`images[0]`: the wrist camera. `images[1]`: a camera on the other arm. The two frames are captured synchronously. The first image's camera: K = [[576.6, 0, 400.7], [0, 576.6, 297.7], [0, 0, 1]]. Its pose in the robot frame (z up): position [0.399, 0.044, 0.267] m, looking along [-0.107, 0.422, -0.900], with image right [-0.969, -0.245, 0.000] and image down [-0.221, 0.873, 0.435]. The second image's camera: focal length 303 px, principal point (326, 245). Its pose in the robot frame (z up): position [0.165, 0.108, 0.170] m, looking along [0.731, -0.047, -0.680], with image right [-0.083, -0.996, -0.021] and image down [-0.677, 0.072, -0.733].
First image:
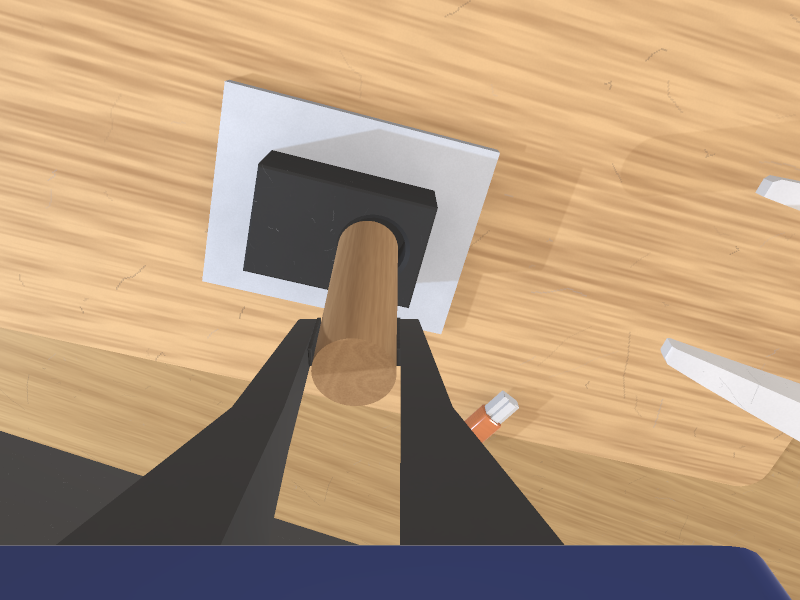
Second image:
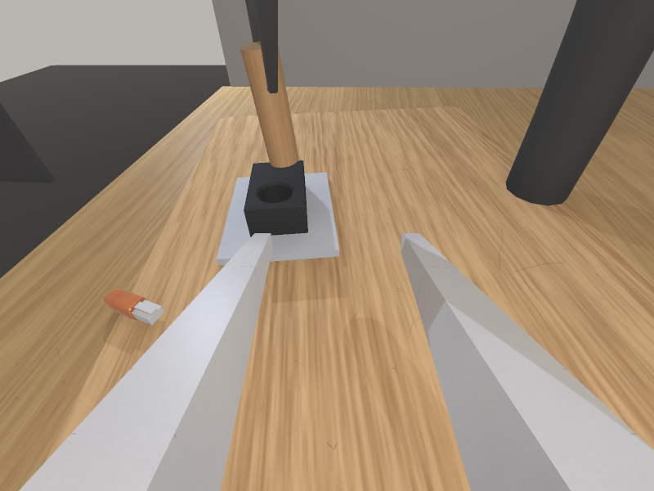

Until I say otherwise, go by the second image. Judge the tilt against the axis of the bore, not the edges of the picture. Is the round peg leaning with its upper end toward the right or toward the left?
Its upper end is leaning toward the left.

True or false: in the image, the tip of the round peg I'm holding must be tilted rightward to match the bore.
False

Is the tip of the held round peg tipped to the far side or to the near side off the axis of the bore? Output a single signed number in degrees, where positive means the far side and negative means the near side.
+1

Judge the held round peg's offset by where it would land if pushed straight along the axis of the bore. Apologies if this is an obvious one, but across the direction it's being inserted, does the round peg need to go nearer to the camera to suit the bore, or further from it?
nearer
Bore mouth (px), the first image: (373, 250)
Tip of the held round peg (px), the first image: (368, 248)
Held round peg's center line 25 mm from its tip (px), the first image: (364, 279)
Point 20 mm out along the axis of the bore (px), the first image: (371, 267)
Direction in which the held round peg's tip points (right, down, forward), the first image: [0.00, -0.51, 0.86]
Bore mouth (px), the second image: (275, 191)
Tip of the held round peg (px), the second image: (284, 159)
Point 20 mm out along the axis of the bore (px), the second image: (272, 170)
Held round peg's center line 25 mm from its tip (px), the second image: (277, 129)
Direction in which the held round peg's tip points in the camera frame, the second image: [0.10, 0.71, 0.70]
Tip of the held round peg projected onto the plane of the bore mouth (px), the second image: (288, 189)
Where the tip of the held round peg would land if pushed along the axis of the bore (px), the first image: (371, 226)
